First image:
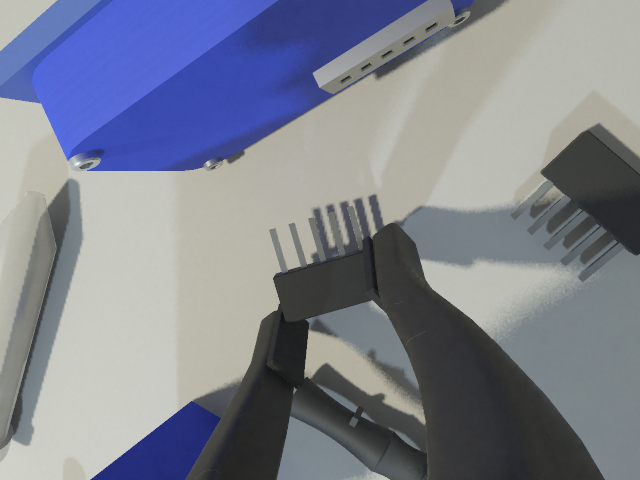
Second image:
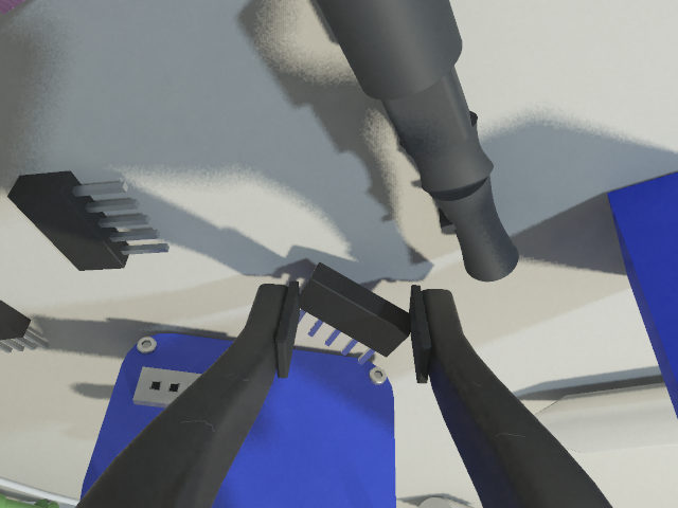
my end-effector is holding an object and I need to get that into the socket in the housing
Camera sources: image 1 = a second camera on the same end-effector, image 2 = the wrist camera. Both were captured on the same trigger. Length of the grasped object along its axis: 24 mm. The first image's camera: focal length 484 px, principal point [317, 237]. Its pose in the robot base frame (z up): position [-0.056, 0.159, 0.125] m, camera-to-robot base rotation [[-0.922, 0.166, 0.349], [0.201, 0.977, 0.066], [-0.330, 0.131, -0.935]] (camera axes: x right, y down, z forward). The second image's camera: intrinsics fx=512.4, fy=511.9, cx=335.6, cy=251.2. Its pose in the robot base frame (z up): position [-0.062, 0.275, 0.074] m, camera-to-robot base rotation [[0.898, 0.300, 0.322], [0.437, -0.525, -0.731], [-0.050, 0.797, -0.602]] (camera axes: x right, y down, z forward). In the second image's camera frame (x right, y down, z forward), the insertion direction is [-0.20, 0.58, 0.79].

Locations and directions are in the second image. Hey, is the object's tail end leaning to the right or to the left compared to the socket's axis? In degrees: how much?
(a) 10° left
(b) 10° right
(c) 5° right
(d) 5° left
b
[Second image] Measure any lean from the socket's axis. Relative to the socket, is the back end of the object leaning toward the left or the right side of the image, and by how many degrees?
Toward the right side, 10 degrees
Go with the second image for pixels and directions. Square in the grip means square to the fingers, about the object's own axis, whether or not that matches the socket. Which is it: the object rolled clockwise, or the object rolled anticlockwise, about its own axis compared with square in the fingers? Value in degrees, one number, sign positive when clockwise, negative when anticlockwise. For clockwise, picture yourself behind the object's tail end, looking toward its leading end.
18
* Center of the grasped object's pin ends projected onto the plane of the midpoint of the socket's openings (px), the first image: [272, 135]
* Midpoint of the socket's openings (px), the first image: [387, 54]
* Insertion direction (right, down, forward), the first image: [-0.43, -0.90, 0.02]
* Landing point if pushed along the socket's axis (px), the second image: [313, 376]
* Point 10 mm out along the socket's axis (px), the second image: [191, 375]
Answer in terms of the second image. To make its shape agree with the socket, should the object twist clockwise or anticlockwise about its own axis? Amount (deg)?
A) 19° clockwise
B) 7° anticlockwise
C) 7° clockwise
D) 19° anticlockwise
D
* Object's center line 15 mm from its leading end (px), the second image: [349, 315]
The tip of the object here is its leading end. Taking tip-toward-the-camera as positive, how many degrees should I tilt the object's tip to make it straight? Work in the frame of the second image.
-3 degrees
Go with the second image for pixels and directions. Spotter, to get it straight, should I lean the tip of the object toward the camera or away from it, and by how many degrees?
Away from the camera, 3°
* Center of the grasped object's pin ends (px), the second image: [327, 343]
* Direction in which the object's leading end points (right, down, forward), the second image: [-0.37, 0.57, 0.73]
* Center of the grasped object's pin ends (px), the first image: [311, 217]
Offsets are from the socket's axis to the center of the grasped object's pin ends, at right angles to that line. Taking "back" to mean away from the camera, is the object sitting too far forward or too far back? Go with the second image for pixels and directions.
too far back
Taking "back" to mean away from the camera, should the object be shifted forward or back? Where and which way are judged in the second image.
forward
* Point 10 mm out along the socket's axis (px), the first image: [407, 97]
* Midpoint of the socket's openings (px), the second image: [192, 389]
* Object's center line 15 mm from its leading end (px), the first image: [327, 274]
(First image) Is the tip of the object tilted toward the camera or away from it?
toward
